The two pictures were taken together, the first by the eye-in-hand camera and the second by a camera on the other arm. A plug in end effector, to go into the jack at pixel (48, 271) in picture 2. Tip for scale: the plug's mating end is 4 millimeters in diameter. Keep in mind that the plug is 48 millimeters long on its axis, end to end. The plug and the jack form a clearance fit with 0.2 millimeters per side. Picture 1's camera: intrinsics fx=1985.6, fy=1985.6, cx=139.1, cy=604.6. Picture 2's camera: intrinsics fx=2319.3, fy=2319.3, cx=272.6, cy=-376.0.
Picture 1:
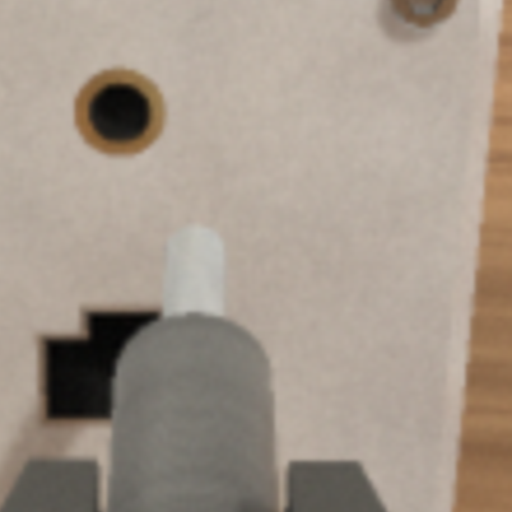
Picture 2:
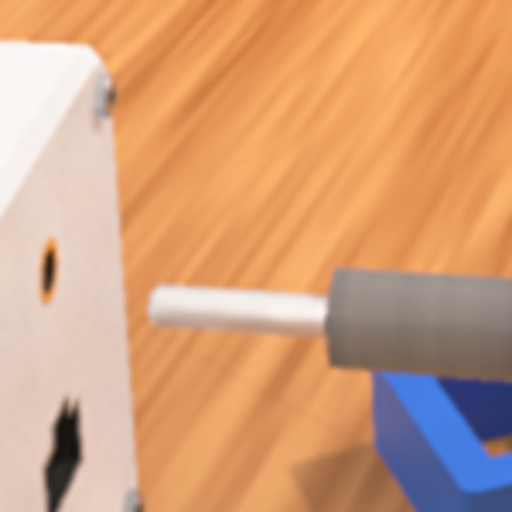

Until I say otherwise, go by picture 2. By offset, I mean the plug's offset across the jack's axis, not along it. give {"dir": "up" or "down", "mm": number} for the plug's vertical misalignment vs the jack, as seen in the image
{"dir": "down", "mm": 2.5}

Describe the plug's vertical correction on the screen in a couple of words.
Move it up

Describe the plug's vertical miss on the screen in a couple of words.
Too far down

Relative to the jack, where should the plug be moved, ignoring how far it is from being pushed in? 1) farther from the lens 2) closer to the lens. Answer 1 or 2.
2
